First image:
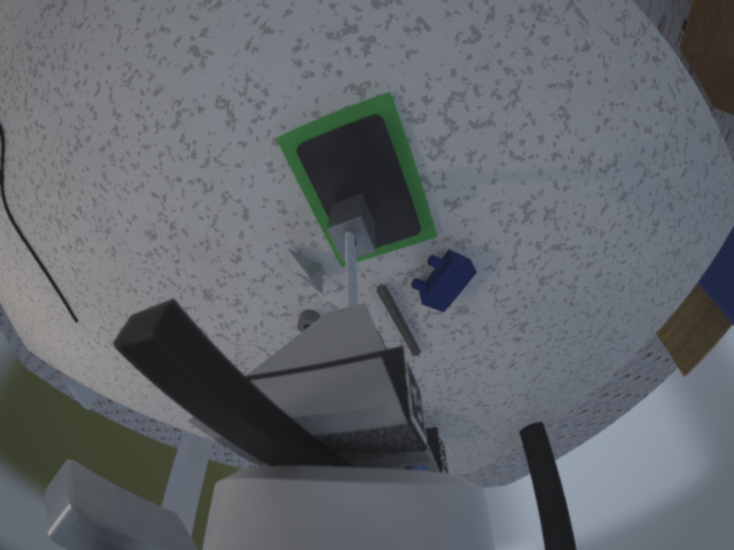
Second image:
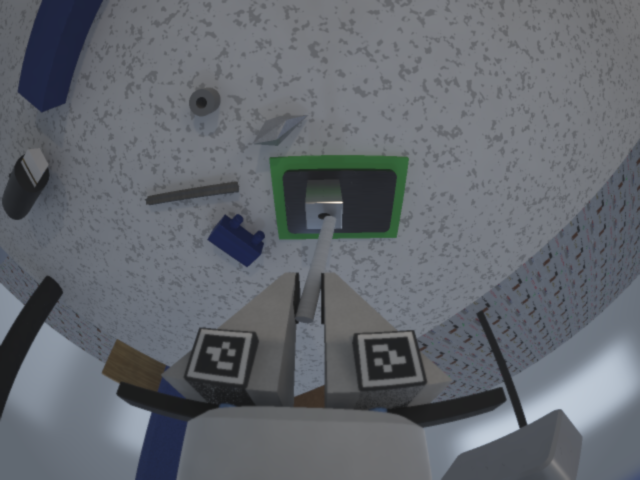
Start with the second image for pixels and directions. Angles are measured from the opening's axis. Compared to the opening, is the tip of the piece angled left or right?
Right.

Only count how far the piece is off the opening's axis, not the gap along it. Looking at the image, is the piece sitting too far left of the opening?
No

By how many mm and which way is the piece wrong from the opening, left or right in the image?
3.5 mm right

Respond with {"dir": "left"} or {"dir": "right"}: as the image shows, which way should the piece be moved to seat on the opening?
{"dir": "left"}
